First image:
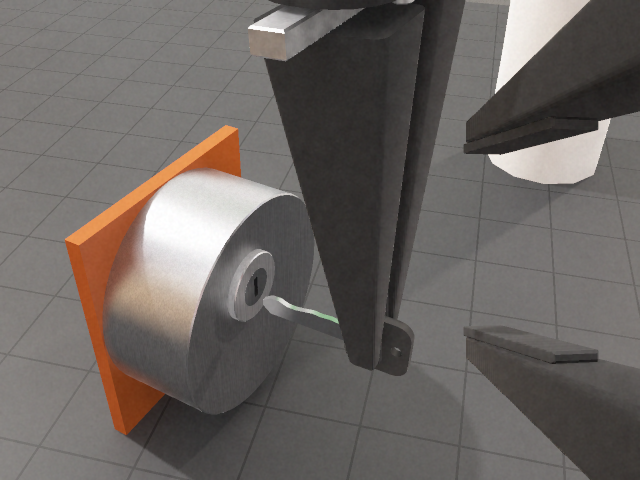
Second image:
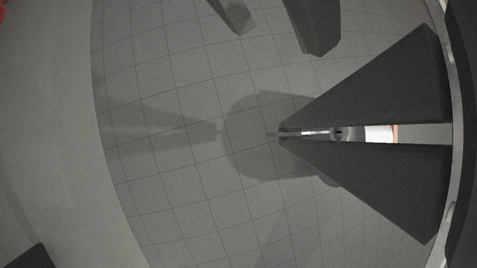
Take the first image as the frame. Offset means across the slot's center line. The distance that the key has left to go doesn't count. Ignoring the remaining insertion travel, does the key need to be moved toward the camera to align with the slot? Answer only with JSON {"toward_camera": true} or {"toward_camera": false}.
{"toward_camera": true}
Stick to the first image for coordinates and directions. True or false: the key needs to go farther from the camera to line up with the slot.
False
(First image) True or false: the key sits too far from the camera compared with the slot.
True
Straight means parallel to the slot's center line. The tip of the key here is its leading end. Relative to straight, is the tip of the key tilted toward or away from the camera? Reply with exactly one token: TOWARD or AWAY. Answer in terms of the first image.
TOWARD
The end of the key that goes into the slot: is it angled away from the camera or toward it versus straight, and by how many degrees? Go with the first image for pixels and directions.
Toward the camera, 2°
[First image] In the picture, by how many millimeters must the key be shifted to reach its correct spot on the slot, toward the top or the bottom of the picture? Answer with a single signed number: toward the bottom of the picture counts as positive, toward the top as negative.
-3 mm
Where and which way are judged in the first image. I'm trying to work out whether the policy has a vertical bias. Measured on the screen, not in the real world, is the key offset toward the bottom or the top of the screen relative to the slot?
Bottom
